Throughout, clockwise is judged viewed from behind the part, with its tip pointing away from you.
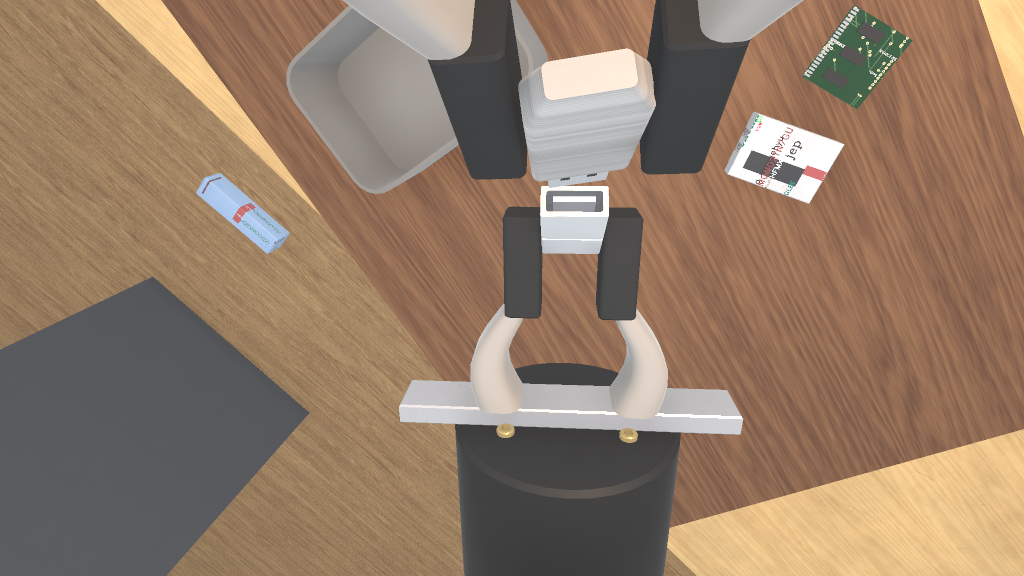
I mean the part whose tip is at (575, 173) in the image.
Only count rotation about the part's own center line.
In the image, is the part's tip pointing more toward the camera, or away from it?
Away

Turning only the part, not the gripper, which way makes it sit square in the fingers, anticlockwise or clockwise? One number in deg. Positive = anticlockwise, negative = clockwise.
-8
